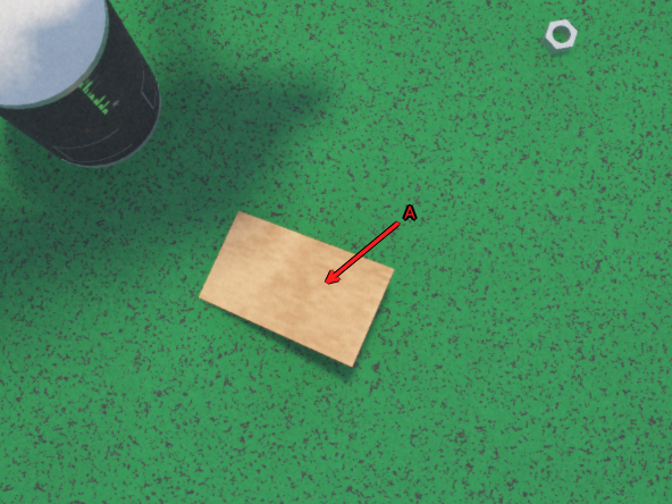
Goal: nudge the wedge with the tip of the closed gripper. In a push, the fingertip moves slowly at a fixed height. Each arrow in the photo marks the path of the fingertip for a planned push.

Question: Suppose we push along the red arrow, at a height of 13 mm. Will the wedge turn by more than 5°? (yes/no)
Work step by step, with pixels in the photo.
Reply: The push goes from [397, 223] to [327, 281].
In the photo, it goes mostly left.
The center of mass is at [314, 295].
The push's line passes through the center of mass.
Pushing left, through the center of mass, slides it with almost no turn.
Answer: no
